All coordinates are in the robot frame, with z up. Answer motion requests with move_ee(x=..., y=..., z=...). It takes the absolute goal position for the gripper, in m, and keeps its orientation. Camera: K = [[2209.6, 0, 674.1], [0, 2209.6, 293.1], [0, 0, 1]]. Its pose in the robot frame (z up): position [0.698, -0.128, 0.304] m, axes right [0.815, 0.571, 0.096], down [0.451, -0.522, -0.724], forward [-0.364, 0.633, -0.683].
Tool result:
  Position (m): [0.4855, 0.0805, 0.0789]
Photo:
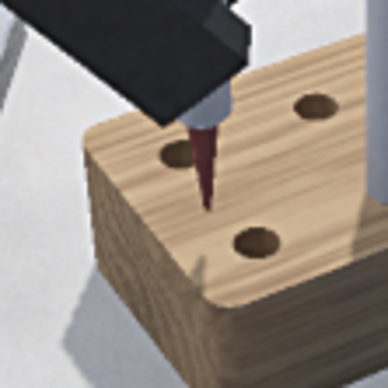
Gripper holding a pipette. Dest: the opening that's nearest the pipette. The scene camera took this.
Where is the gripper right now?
[0.4855, 0.0805, 0.0789]
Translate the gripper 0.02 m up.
move_ee(x=0.4855, y=0.0805, z=0.0989)
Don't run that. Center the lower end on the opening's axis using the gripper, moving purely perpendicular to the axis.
move_ee(x=0.4925, y=0.0850, z=0.0789)
